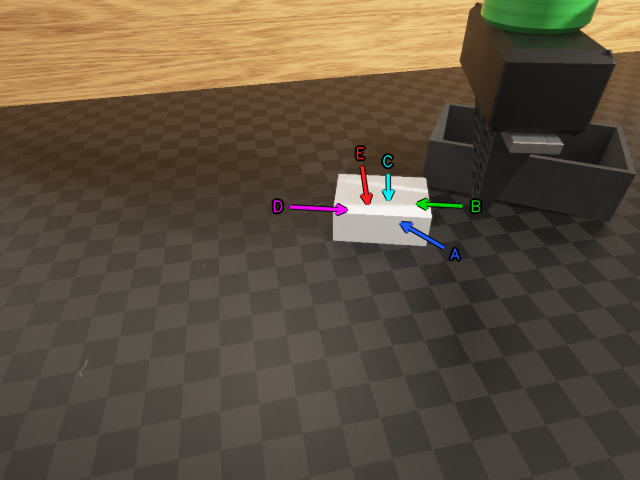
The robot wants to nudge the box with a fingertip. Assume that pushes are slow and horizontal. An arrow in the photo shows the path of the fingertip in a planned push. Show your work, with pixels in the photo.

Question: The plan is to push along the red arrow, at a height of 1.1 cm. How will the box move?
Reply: Center of mass: (380, 208)
Path: (362, 167) to (367, 203)
Looking along the push, its line passes 0.9 cm right of the center of mass.
Pushing on the right turns it counterclockwise.
Answer: It slides, and turns counterclockwise by about 10° (seen from above).
